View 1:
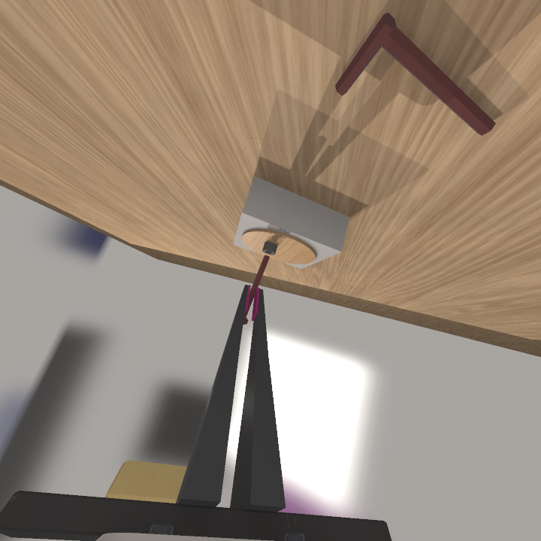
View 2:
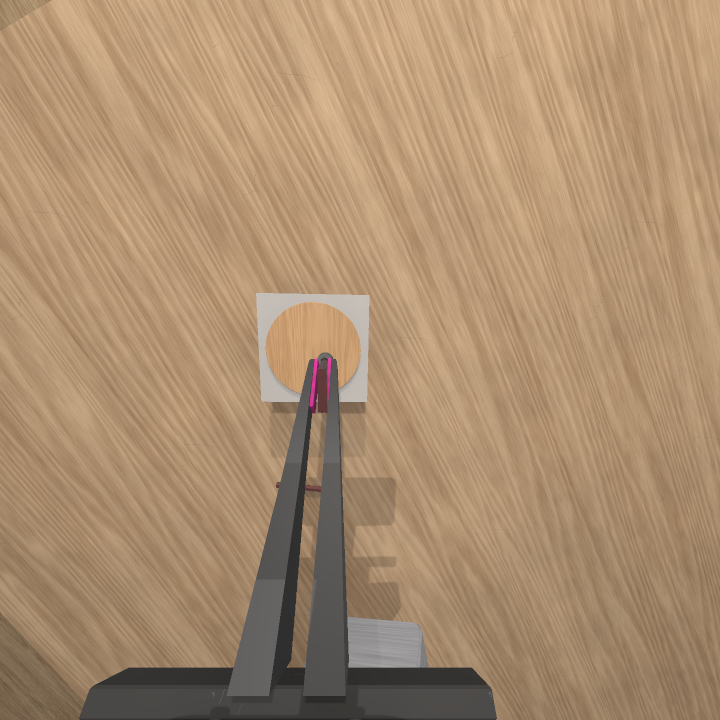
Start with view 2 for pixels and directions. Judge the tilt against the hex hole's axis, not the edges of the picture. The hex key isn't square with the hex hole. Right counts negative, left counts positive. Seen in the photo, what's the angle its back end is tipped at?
-4°
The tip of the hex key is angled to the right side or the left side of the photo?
It is angled to the left side.
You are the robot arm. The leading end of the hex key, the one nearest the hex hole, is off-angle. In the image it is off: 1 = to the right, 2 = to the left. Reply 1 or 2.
2
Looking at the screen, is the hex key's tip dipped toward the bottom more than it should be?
Yes
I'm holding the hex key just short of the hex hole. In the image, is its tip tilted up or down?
Down
